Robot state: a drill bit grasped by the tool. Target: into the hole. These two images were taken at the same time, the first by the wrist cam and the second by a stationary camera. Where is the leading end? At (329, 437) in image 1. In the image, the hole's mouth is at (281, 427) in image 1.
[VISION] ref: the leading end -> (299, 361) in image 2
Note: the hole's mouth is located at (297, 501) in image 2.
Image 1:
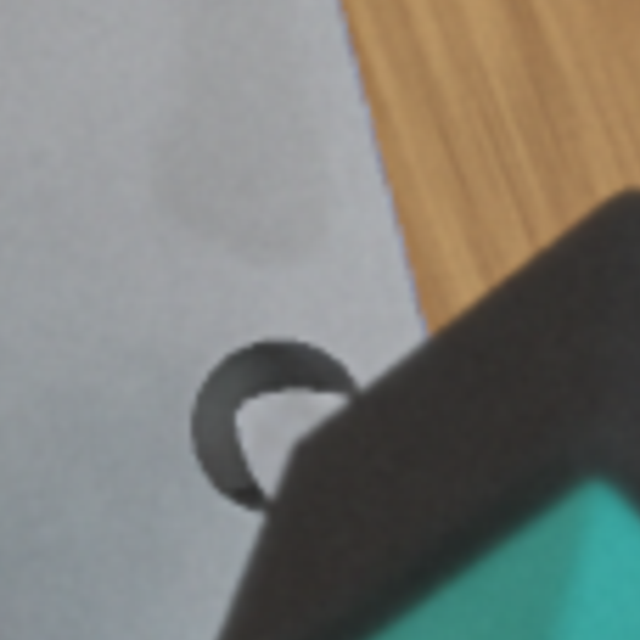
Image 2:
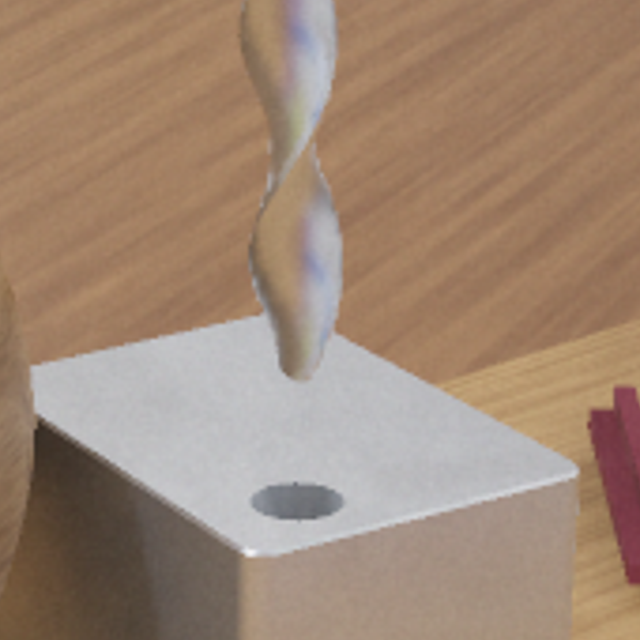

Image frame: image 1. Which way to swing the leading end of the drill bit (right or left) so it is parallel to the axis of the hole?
right
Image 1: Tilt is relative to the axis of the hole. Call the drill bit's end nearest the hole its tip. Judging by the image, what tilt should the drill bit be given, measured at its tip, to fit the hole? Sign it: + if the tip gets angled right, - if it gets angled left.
4°
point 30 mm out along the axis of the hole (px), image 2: (300, 272)
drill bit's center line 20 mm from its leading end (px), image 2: (293, 210)
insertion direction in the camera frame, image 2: [0.02, 0.90, 0.43]
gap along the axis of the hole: 18.6 mm
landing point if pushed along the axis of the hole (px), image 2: (297, 501)
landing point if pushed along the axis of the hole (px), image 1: (281, 427)
